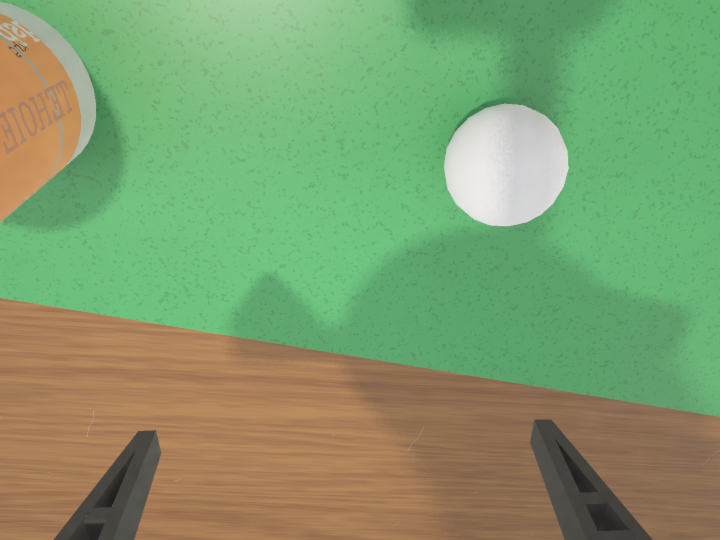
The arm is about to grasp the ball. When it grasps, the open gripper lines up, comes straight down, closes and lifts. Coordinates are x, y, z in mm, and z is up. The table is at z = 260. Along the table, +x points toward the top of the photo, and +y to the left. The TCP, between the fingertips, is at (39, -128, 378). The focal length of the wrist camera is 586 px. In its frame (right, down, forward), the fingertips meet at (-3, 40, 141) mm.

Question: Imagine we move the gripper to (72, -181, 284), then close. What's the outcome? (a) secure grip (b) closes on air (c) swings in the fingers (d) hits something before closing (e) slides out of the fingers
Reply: a
